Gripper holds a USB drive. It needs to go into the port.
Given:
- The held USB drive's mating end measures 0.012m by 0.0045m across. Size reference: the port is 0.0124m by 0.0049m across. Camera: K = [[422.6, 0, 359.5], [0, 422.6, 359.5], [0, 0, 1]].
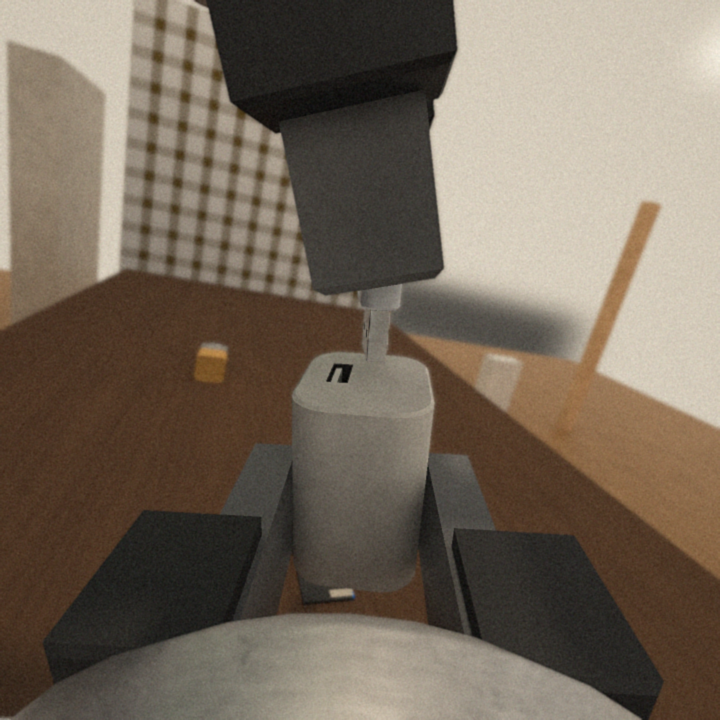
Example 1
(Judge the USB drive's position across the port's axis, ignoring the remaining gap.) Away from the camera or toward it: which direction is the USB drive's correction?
Toward the camera.
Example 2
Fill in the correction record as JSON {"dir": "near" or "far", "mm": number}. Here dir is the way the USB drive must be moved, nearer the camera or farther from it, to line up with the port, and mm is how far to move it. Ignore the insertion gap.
{"dir": "near", "mm": 2}
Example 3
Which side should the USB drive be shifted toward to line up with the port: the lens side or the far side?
the lens side
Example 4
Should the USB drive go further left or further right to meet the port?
left
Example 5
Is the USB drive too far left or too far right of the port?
right
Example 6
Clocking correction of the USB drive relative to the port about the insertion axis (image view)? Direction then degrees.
CW 9.6 deg
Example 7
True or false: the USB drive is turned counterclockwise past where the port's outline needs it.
True
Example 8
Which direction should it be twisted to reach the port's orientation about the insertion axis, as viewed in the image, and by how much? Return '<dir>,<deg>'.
clockwise,9.6
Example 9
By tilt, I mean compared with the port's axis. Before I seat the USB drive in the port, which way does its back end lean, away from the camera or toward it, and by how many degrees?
Toward the camera, by 2.1 degrees.
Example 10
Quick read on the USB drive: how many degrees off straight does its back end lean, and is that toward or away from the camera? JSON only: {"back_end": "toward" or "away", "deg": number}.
{"back_end": "toward", "deg": 2.1}
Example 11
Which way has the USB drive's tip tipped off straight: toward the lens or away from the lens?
Away from the lens, by 2.1°.
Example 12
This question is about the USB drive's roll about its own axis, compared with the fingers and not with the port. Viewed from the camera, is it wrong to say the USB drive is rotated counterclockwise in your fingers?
No
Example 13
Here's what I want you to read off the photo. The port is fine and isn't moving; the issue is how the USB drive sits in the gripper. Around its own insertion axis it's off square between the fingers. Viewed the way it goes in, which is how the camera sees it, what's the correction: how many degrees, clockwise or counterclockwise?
9.6 degrees clockwise
